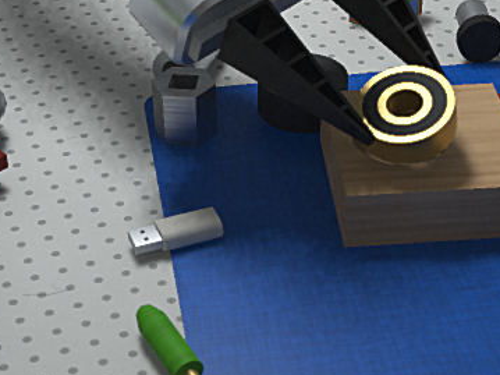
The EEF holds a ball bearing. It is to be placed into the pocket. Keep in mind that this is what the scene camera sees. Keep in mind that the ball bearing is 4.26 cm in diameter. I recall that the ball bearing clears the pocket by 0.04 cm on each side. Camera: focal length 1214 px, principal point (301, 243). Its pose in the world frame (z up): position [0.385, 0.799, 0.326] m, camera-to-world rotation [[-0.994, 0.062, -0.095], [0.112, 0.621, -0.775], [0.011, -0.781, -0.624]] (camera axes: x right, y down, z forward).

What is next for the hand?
Swing the ball bearing's top 8 degrees right and 18 degrees away from the camera, pivoting on its lower end. Shift the ball bearing 2.9 mm left and 10.6 mm away from the camera. Then push it straight in.
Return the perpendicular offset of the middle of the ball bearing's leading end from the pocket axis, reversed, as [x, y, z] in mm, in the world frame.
[0.5, -11.0, 0.0]
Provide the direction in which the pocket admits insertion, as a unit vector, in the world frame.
[0.00, 0.00, -1.00]
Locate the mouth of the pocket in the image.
(400, 136)
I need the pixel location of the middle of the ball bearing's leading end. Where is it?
(407, 124)
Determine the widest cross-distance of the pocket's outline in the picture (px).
98
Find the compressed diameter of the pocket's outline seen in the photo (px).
54
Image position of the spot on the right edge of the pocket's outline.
(449, 140)
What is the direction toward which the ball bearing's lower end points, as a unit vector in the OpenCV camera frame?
[0.17, 0.56, 0.81]
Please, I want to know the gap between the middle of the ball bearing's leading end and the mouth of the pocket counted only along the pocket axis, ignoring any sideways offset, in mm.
13.3
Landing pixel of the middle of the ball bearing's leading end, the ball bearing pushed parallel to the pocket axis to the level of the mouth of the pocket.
(405, 150)
